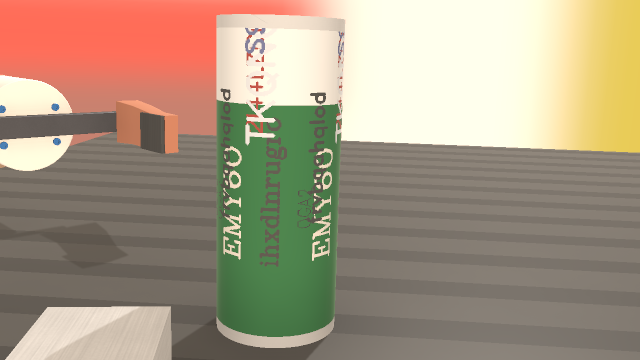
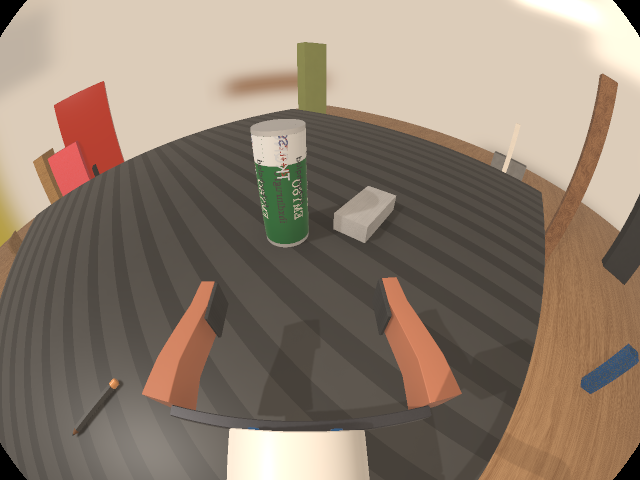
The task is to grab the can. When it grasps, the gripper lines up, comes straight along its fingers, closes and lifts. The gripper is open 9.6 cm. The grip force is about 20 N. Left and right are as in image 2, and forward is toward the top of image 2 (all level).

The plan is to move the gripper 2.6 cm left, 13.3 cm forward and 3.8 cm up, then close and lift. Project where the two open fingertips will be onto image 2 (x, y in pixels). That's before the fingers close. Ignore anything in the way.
(232, 158) and (328, 153)

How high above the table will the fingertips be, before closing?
10.5 cm

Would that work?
Yes
